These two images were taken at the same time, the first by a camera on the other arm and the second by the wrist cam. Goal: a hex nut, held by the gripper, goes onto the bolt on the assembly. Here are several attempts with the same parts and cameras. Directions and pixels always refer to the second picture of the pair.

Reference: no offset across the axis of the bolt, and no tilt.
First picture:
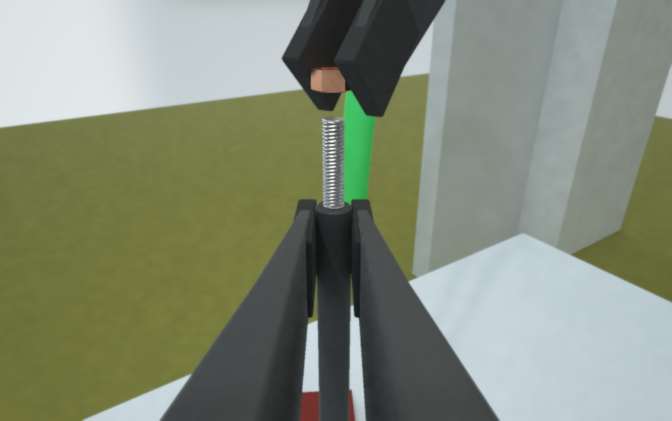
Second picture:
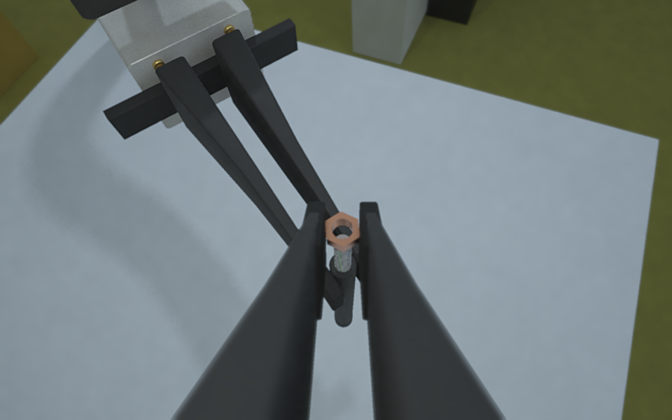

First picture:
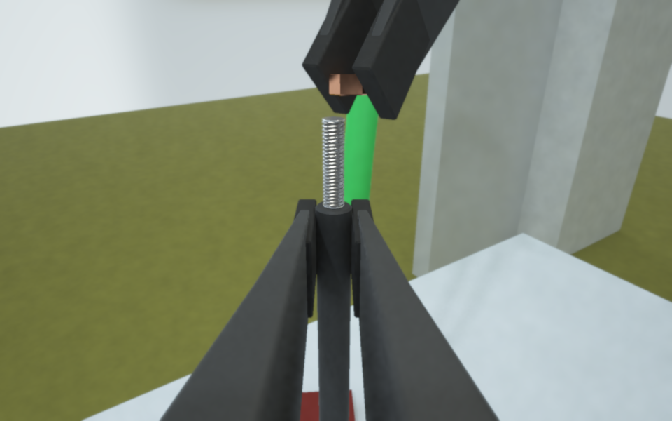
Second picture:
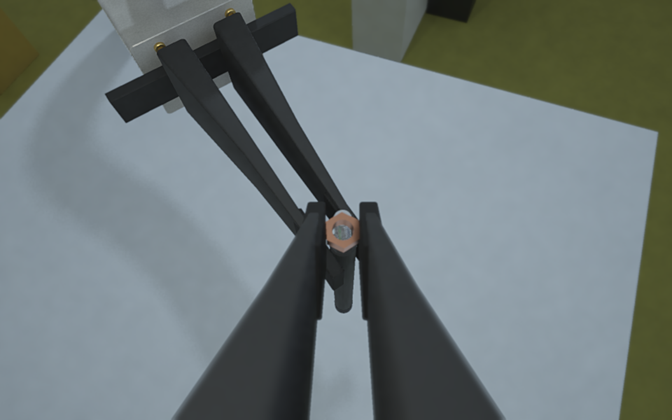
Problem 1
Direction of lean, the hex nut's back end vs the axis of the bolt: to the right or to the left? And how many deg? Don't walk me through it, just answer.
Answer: 3° right

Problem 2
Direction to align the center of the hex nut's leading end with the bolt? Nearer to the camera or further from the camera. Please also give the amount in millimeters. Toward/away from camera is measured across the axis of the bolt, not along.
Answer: 7.6 mm further

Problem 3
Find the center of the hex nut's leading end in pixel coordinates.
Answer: (342, 234)

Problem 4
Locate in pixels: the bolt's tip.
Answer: (342, 217)

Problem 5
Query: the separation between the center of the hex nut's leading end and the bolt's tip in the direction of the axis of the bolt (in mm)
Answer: 5.0

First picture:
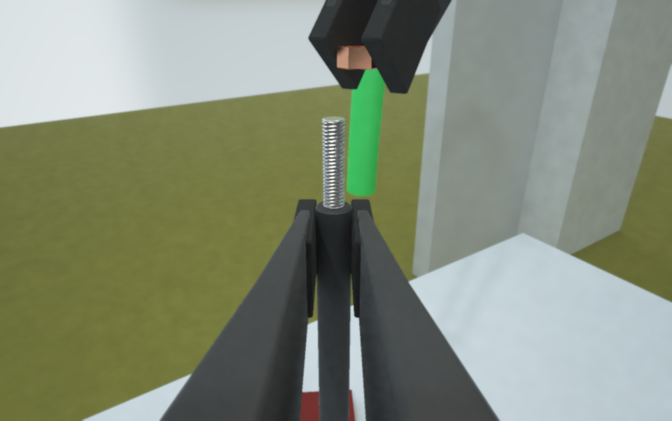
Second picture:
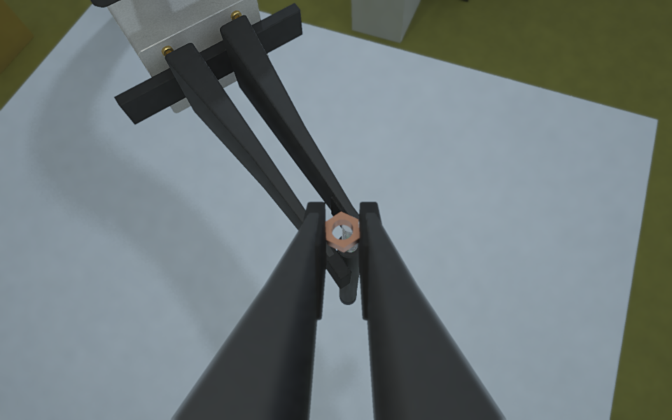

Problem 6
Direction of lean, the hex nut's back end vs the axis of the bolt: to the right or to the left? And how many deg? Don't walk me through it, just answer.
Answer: 0°

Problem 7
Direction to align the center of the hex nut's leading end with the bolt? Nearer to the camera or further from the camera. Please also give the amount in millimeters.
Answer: 7.5 mm further

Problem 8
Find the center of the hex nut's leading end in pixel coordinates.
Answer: (342, 234)

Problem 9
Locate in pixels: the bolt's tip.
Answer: (350, 224)

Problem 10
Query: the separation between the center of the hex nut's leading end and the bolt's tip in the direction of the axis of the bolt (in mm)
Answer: 11.7

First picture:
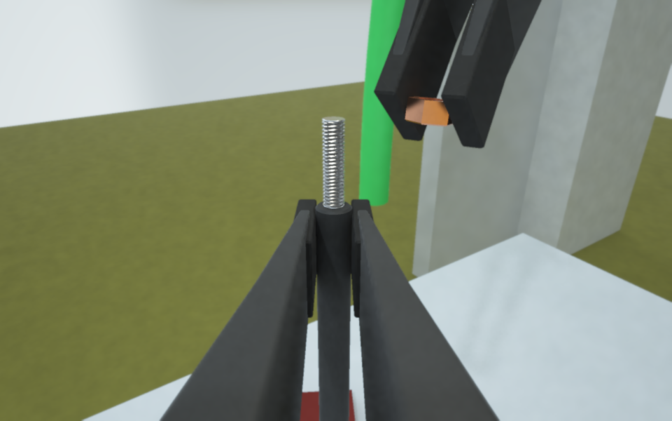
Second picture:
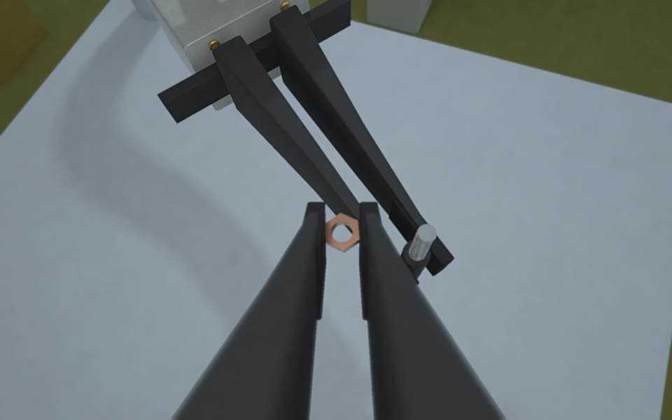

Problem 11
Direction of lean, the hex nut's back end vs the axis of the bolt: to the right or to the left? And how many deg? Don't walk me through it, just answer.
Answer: 1° left

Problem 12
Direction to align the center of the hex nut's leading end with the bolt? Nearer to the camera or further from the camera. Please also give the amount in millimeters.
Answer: 6.8 mm further

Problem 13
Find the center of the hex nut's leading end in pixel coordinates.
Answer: (343, 234)

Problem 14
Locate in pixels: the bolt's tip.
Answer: (427, 232)

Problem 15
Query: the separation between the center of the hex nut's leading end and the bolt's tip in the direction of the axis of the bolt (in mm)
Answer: 1.6

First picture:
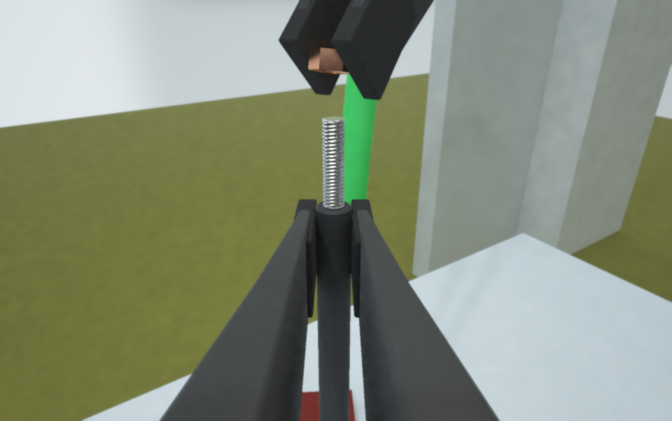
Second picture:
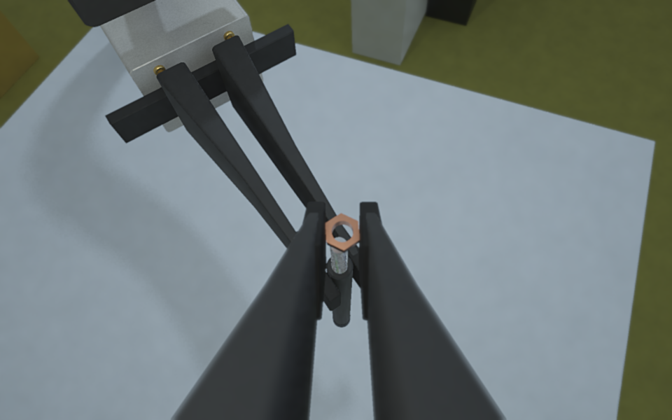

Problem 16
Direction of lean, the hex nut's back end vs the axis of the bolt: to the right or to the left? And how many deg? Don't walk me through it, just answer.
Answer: 0°

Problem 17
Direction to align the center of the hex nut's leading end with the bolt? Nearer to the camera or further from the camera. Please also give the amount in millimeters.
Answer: 0.6 mm further

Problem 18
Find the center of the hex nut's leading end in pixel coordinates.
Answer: (342, 234)

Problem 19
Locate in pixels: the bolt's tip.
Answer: (338, 245)

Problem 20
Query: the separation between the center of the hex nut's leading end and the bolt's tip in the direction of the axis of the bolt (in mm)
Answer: 11.0

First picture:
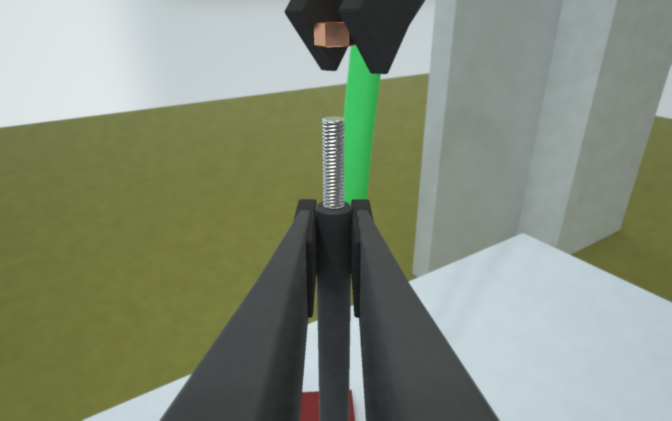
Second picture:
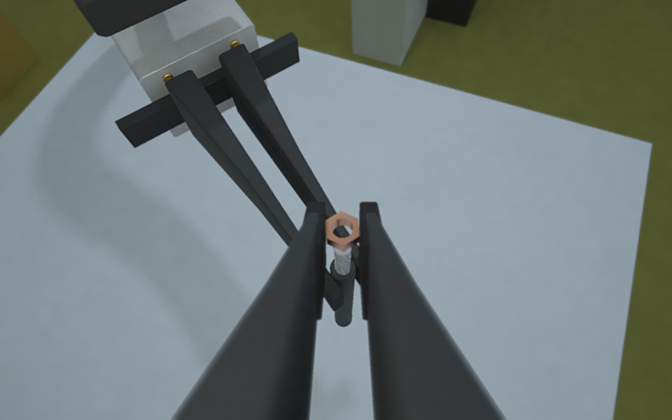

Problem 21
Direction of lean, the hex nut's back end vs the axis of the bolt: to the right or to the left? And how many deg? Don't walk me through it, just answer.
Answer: 0°

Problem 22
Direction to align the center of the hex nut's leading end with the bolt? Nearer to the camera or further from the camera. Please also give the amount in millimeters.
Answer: 1.8 mm further

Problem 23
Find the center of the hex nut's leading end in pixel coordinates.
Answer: (342, 234)

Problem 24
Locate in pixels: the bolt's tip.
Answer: (342, 247)

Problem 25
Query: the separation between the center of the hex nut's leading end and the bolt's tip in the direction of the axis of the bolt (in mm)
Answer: 17.2
